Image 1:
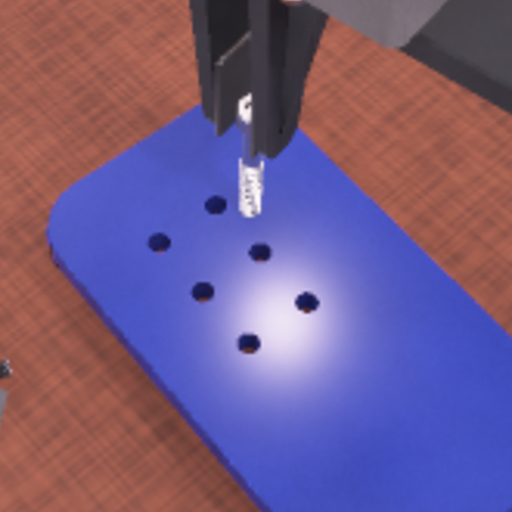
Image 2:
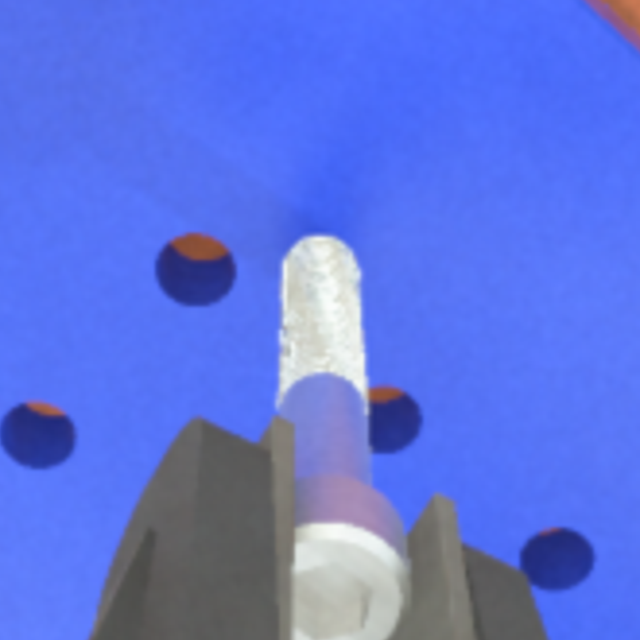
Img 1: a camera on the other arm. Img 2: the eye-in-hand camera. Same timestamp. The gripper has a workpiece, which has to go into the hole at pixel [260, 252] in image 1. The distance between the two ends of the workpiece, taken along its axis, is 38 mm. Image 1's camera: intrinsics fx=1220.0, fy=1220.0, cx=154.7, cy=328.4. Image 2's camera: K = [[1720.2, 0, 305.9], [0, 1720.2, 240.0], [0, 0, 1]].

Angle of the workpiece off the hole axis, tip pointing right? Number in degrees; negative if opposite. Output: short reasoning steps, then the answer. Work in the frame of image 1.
Tip at [250, 208]
10 mm back along its center line: [251, 184]
If it were straight, that would be at [250, 184]
The difference has a component of 0.5 px right
At about 4.4 px/mm, that's 0.5 / 4.4 = 0.1 mm
Its tail end leans asin(0.1 / 10) = 1° that way, so its tip points left
So: -1
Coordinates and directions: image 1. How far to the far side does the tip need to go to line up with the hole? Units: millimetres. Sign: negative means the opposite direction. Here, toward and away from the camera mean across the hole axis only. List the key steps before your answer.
Image 1: tip at [250, 208], hole at [260, 252]
Image 2: tip at [320, 269], hole at [383, 420]
Let g be the gap along the axis, d the offset away from image 1's camera, and s the offset to the right in image 1
s ≈ -2.7 mm
In image 1 it looks 10.2 mm out along the axis: 0.52 g + 0.86 d + 0.01 s = 10.2
In image 2 it looks -10.1 mm out along the axis: 0.49 g - 0.87 d - 0.06 s = -10.1
Solving: g = 0.1 mm, d = 11.8 mm
So: -11.8
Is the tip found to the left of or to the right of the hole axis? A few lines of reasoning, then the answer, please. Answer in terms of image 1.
Tip at [250, 208], hole at [260, 252]
Gap along the axis ≈ 0.2 mm
Pushed straight in, it lands at [250, 209]
Its miss has a component of 11.4 px left
Scale that way ≈ 4.3 px/mm
Offset = 11.4 / 4.3 = 2.7 mm
So: left
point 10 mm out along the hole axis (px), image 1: [261, 229]
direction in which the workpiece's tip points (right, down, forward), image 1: [0.05, 0.48, 0.88]
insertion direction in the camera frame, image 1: [0.06, 0.46, 0.88]
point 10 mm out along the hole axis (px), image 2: [388, 499]
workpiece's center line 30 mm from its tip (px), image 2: [324, 512]
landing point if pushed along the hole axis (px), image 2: [320, 267]
